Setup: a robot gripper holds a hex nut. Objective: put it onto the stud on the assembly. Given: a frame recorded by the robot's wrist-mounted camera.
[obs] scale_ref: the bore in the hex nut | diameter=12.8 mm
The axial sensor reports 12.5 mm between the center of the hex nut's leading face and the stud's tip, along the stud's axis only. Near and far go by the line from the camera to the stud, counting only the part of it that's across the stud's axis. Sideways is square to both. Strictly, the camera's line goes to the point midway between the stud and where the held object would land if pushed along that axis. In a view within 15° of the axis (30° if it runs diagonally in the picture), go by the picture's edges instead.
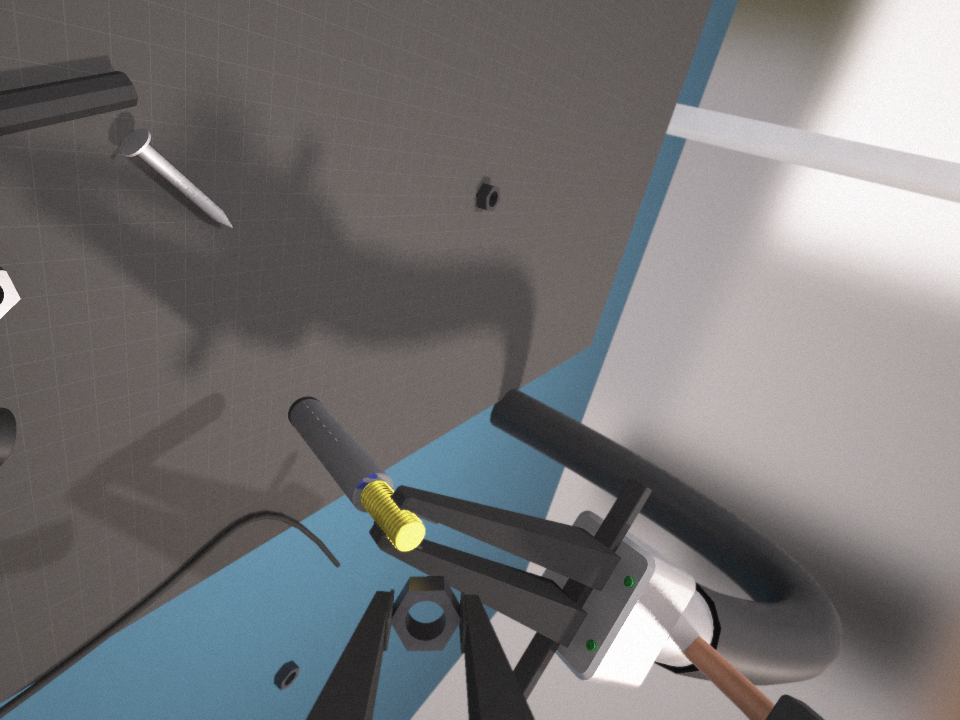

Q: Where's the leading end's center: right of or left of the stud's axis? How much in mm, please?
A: Left, 9.3 mm
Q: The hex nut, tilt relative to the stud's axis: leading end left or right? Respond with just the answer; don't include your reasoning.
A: Right
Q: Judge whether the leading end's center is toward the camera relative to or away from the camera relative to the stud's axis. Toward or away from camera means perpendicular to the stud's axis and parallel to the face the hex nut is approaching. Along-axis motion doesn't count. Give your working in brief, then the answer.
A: Leading end at (426, 604), stud at (410, 536)
Gap along the axis ≈ 12.5 mm
Pushed straight on, it lands at (408, 580)
Its miss has a component of 31.3 px away from the camera
Scale that way ≈ 2.0 px/mm
Offset = 31.3 / 2.0 = 15.6 mm
=> Away
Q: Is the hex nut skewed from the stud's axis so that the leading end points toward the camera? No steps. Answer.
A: No
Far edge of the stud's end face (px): (417, 546)
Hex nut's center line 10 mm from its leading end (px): (425, 620)
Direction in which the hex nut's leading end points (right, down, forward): [-0.08, -0.05, 1.00]
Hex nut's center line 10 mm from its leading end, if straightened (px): (442, 624)
